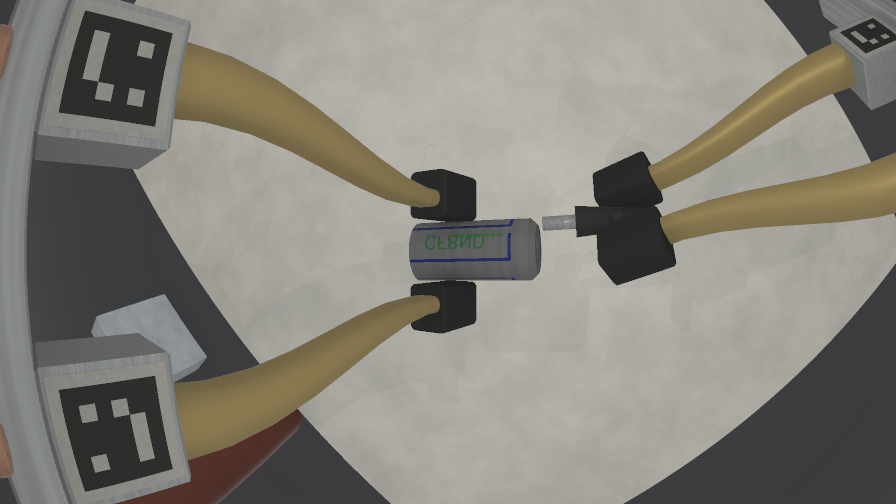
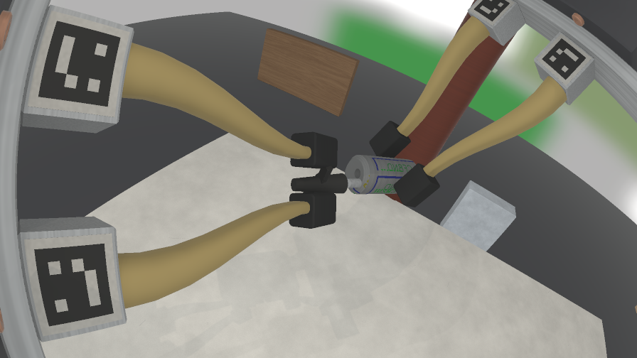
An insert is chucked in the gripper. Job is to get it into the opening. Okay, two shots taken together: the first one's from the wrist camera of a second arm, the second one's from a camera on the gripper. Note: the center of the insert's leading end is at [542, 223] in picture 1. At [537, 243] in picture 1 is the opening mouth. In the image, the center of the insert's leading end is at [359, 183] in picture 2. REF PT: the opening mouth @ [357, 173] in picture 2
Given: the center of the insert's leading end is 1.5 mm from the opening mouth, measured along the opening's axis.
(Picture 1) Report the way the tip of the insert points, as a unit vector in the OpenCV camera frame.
[-0.96, 0.05, 0.29]
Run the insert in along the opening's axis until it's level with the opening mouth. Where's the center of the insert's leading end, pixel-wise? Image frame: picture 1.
[536, 223]
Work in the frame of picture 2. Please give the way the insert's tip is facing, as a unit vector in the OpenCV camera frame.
[0.85, -0.01, 0.52]
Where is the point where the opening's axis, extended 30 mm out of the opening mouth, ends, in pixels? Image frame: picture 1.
[658, 240]
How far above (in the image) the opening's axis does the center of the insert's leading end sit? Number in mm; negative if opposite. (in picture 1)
4.8
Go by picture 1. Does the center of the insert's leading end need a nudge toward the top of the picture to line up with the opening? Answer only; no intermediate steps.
No
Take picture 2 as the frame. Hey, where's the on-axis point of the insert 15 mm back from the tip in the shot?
[326, 183]
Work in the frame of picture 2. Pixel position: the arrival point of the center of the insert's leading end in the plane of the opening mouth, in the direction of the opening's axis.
[361, 183]
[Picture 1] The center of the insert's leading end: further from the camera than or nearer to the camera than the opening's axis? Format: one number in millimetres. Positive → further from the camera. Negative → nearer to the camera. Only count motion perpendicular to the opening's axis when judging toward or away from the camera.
0.4
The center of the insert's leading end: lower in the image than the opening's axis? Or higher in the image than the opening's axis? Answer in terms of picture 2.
Lower
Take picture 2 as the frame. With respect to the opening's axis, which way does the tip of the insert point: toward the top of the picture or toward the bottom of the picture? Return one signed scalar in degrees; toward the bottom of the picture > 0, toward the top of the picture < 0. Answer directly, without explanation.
-2
